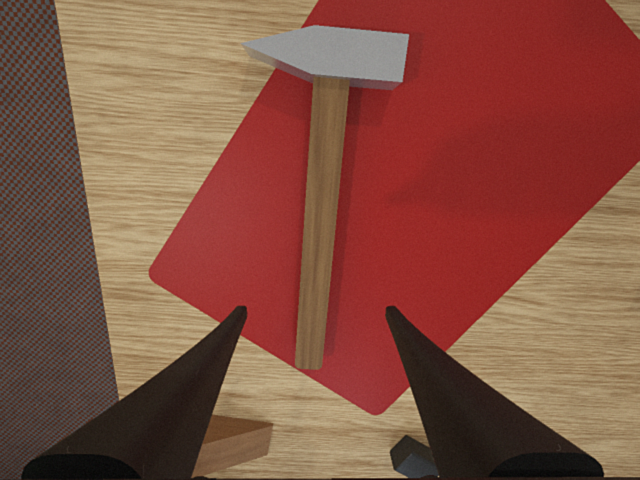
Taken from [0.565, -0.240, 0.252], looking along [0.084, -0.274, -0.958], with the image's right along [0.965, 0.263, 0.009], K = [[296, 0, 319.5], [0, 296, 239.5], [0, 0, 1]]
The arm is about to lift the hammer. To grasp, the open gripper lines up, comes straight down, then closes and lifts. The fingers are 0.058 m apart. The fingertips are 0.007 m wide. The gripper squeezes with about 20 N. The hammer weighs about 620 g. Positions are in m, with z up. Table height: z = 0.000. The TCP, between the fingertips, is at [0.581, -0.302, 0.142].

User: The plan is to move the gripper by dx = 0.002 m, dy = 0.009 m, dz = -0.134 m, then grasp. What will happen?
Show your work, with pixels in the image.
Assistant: Open fingertips: [287, 221] and [355, 221]
Their height above the table: 0.008 m
Way in: clear.
The fingers overlap it by 0.013 m from their tips.
Width at the pads: 0.025 m
Once gripped, the pads press on it head-on.
Weight: about 620 g
Center of mass: [335, 86], 0.103 m horizontally from the middle of where it's gripped
That's more twist than the pads can resist.
Answer: It swings in the fingers, since they grip too far from its center of mass.

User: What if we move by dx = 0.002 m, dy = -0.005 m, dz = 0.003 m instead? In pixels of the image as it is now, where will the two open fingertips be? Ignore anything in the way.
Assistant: [248, 327] and [388, 327]

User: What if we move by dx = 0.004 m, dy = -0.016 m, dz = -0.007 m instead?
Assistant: [253, 334] and [379, 335]

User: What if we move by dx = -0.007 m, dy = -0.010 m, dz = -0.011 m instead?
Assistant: [232, 315] and [358, 315]

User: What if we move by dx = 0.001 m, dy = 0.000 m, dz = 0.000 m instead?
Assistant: [250, 312] and [388, 312]

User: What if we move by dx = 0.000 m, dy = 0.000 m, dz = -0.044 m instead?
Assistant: [265, 271] and [368, 271]

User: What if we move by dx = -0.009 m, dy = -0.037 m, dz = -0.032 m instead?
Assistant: [231, 335] and [336, 335]

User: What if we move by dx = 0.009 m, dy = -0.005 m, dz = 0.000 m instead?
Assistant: [264, 325] and [400, 326]

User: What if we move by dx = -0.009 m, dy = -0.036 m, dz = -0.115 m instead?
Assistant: [259, 274] and [330, 274]
